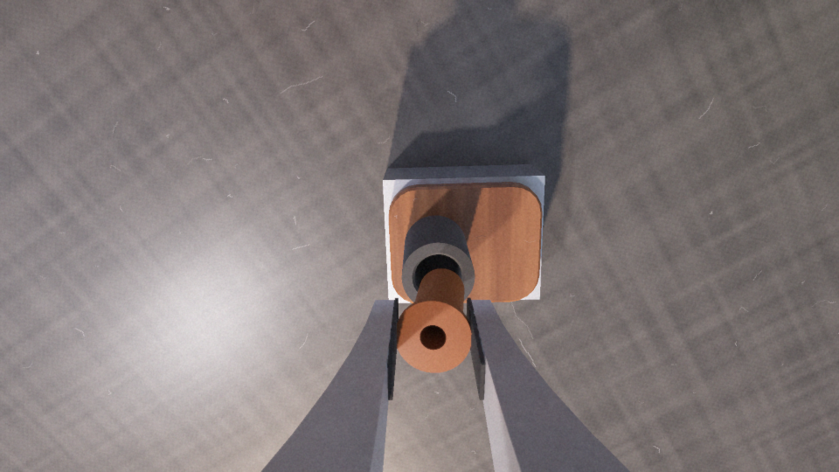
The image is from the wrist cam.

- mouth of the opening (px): [438, 277]
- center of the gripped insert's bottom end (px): [441, 290]
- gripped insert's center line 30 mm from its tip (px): [433, 333]
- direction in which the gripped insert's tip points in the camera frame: [0.10, -0.22, 0.97]
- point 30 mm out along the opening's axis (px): [442, 323]

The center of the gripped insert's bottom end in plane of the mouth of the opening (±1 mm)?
no
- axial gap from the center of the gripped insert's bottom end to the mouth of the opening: 8.6 mm
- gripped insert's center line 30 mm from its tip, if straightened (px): [447, 342]
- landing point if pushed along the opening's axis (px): [440, 278]

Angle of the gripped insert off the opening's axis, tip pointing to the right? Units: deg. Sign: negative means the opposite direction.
6

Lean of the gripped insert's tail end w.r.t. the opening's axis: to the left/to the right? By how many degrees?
left, 6 deg

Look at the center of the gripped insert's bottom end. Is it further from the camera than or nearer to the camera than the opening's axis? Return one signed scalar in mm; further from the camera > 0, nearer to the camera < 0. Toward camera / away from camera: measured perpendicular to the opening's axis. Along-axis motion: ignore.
0.4

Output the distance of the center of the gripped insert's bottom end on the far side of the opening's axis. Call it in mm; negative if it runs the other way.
0.4

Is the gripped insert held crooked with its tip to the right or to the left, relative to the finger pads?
right

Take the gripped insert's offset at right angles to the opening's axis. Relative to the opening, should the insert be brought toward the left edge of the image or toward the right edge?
It should be brought toward the left edge.
